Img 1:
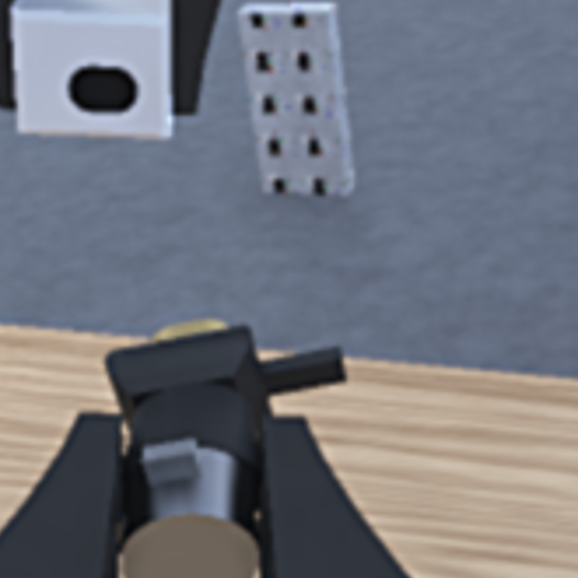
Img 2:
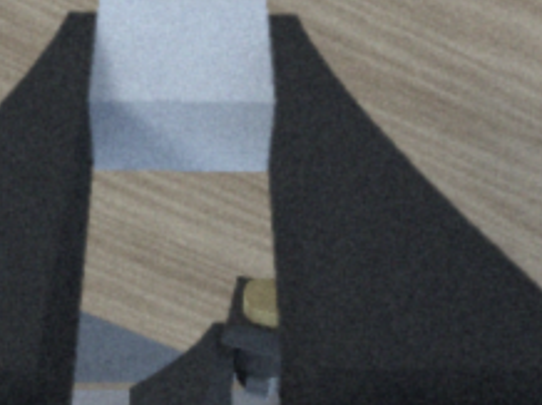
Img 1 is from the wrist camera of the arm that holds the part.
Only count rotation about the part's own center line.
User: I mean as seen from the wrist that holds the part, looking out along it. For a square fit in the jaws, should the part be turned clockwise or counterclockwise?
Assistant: Clockwise

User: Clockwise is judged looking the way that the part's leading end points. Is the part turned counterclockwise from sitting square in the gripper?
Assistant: Yes

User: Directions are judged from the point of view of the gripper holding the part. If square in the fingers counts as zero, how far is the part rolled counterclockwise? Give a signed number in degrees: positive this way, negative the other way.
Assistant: +14

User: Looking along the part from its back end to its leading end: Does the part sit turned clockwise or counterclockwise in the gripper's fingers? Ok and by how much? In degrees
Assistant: 14° counterclockwise
